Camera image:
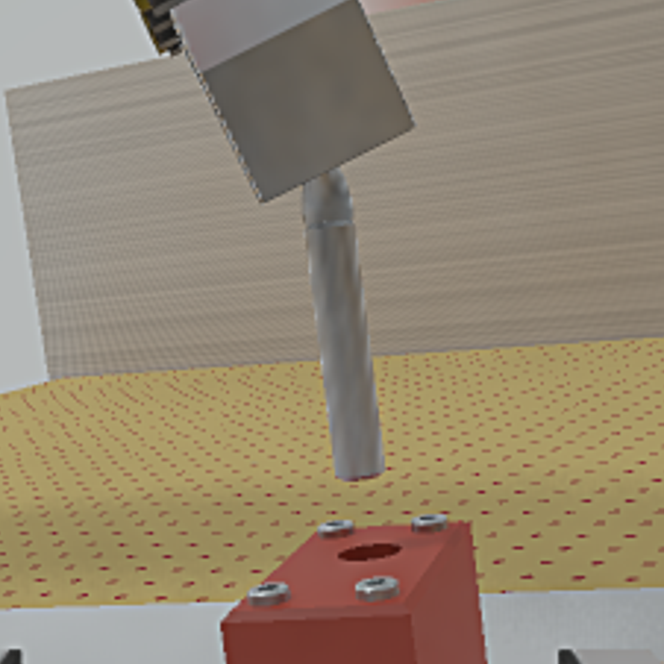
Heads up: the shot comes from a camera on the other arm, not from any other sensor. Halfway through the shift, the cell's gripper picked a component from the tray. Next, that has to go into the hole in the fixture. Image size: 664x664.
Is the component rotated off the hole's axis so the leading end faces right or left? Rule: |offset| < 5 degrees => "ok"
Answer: ok
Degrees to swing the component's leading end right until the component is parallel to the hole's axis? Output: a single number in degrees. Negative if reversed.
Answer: 0
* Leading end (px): (361, 476)
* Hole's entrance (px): (369, 552)
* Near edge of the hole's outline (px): (370, 560)
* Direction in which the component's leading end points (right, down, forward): [0.13, 0.98, 0.13]
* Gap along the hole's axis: 11.4 mm
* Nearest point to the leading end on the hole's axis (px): (360, 477)
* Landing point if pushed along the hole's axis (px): (370, 551)
